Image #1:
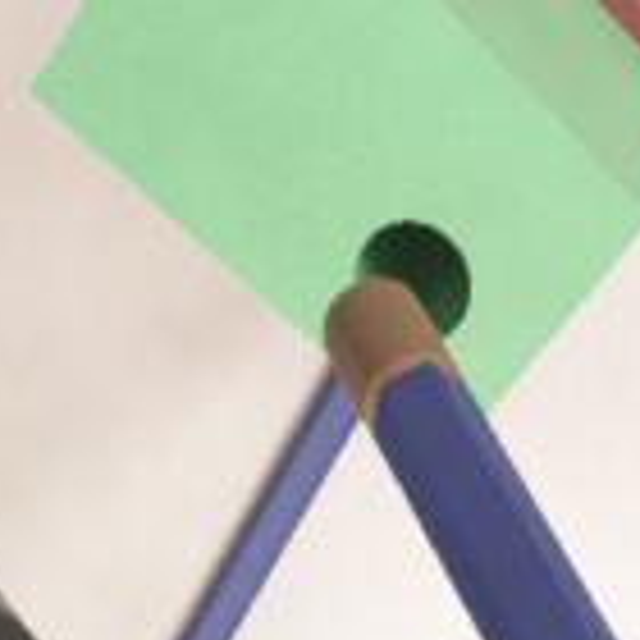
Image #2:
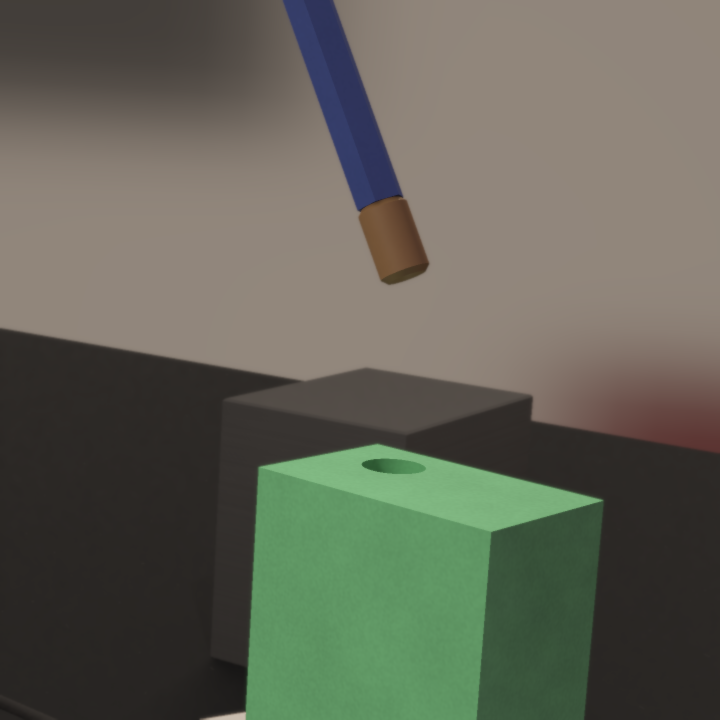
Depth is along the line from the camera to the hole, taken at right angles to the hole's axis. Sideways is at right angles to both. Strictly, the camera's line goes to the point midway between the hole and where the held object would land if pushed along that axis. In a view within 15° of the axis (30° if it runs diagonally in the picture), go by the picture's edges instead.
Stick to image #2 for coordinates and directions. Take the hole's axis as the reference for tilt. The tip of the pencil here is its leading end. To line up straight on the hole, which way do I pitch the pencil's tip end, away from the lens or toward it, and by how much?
Away from the lens, 14°
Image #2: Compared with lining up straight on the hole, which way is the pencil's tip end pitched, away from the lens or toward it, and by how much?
Toward the lens, 14°
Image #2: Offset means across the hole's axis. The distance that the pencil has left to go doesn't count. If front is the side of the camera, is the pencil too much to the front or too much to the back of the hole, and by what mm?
Too much to the front, 6.3 mm.
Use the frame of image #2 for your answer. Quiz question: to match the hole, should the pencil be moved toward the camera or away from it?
Away from it
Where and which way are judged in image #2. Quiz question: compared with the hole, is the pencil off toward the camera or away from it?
Toward it
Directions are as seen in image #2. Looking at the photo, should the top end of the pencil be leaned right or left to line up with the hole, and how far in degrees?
Right, 23°
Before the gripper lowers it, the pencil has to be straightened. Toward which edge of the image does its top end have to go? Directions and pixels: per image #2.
Right
